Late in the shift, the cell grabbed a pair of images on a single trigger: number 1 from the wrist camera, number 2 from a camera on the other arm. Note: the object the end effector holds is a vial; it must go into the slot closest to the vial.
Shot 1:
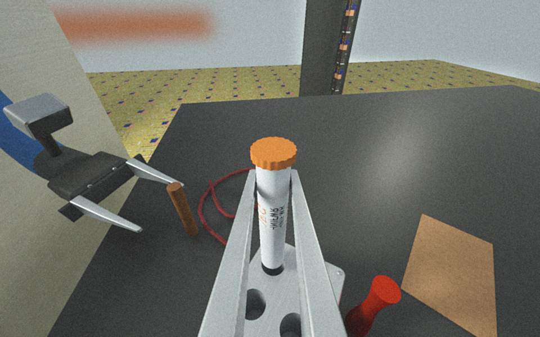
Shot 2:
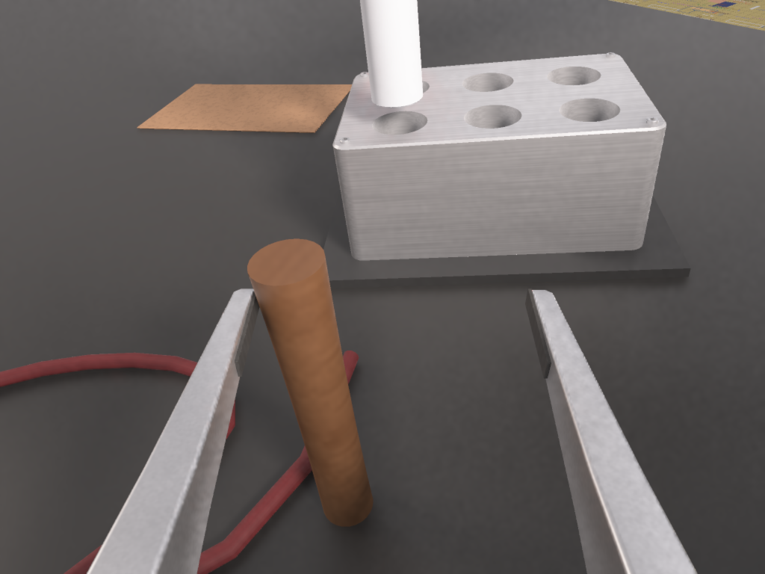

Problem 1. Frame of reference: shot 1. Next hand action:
It's lined up and straight, so slide it straight in.

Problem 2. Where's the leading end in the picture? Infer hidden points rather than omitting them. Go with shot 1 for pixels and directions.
(272, 257)

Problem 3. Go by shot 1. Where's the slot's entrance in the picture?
(273, 263)

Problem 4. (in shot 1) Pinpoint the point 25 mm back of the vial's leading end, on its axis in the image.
(272, 243)

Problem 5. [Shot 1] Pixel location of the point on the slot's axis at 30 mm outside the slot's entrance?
(273, 247)

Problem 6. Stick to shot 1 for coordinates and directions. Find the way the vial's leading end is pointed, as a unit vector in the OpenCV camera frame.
[0.00, 0.78, 0.62]

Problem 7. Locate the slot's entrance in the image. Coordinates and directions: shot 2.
(399, 122)

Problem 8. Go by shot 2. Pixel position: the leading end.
(397, 99)

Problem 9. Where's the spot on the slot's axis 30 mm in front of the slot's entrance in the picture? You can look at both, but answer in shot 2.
(392, 51)

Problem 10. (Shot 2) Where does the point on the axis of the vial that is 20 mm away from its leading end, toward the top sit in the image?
(393, 50)

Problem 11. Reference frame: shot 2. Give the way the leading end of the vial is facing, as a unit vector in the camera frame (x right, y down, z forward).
[0.10, 0.78, 0.62]

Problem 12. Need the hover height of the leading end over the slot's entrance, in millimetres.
10.7

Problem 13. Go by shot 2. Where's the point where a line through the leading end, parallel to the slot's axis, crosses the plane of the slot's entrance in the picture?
(399, 123)

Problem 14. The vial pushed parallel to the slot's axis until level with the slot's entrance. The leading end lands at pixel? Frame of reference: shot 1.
(272, 263)
